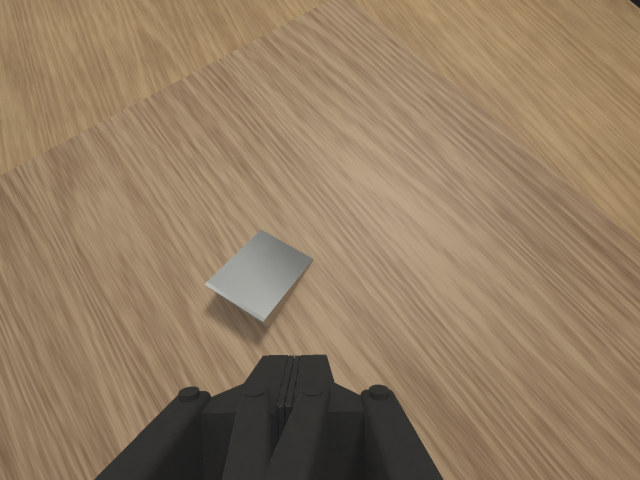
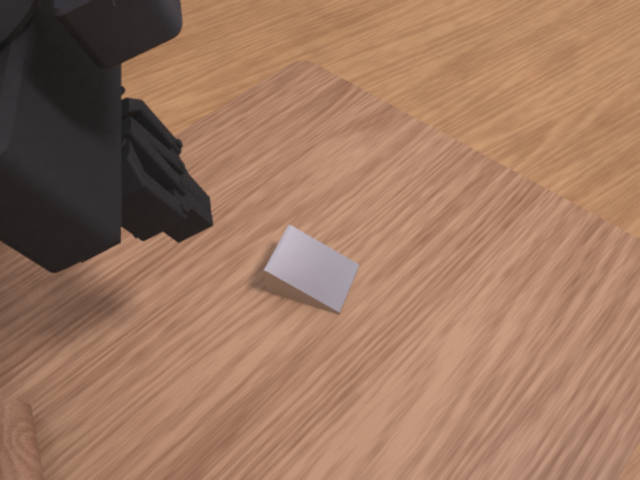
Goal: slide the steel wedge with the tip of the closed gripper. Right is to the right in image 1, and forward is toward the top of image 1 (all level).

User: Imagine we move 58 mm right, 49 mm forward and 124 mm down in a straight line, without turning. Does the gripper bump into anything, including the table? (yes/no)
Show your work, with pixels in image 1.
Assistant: Path of the gripper's tip: (295, 387) to (398, 309)
Height above the table: 106 mm to -18 mm
After 120 mm, a finger hits the table at (404, 332).
Answer: yes
